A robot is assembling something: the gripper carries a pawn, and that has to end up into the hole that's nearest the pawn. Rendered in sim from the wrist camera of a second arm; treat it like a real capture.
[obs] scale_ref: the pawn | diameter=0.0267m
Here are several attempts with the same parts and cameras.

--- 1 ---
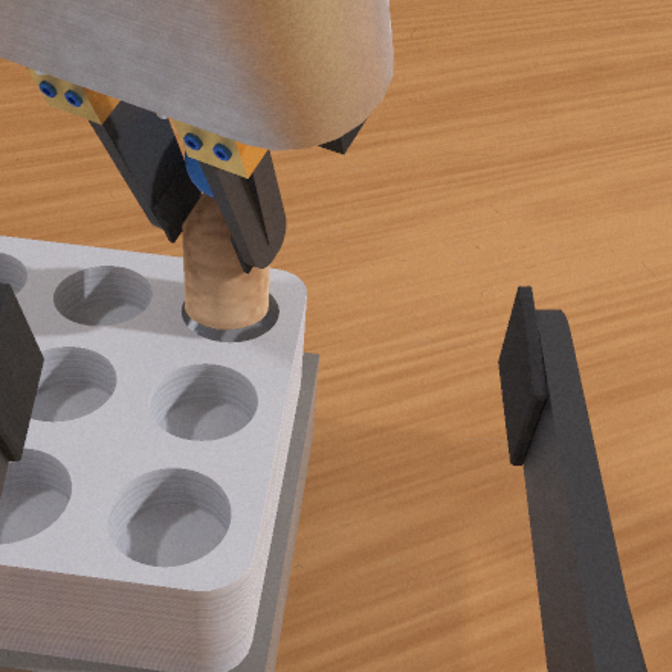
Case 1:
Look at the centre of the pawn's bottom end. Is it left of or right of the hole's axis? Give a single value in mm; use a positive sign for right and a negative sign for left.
-1.2
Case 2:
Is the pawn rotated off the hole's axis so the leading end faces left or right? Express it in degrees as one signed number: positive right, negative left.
0
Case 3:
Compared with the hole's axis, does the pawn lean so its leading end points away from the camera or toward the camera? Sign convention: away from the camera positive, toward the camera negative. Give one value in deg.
-6
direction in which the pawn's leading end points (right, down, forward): [-0.06, 0.80, 0.60]

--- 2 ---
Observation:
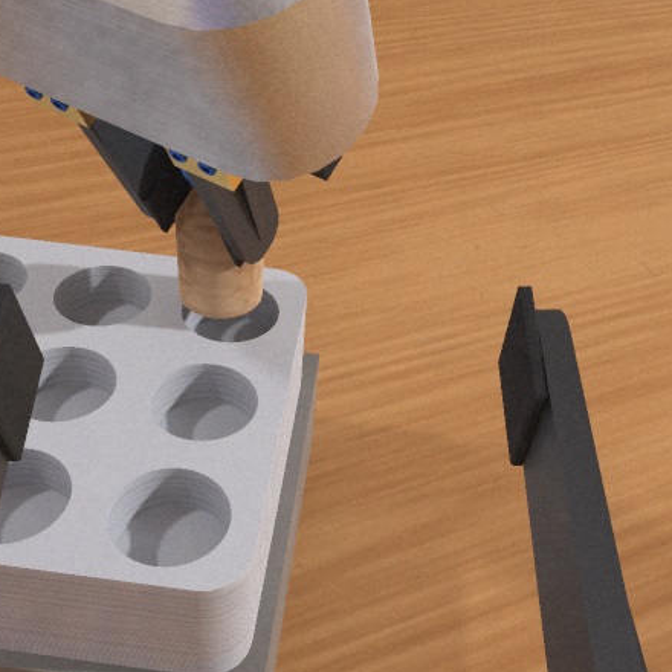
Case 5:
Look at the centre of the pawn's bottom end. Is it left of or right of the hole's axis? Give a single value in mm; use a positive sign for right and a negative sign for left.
-3.0
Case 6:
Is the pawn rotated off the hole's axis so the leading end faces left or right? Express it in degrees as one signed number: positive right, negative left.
0
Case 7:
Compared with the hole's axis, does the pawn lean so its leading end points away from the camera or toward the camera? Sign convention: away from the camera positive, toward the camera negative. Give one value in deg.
0
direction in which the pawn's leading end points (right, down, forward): [-0.06, 0.73, 0.68]

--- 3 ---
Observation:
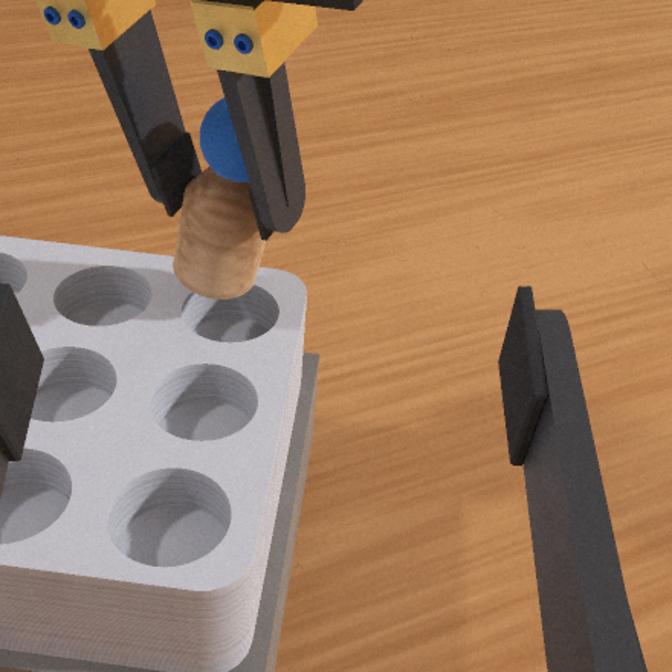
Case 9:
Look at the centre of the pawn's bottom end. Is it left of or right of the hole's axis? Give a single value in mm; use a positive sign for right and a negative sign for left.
-5.0
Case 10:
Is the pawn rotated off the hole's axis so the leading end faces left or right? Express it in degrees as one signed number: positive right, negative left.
-10
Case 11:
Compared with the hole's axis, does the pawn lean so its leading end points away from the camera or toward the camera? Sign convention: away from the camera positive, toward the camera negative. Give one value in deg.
7
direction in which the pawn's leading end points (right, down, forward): [-0.24, 0.64, 0.73]

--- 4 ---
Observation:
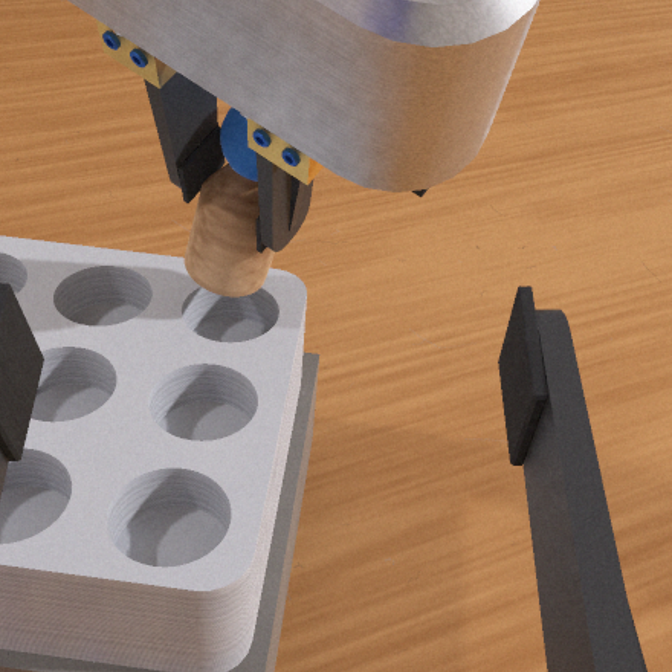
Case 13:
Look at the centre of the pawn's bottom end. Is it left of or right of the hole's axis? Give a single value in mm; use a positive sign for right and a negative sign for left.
-1.5
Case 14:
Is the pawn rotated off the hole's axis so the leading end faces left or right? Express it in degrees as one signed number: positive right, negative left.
-12
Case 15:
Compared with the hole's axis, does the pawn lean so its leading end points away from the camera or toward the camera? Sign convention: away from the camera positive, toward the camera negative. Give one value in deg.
8
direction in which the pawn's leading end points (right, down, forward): [-0.29, 0.62, 0.73]
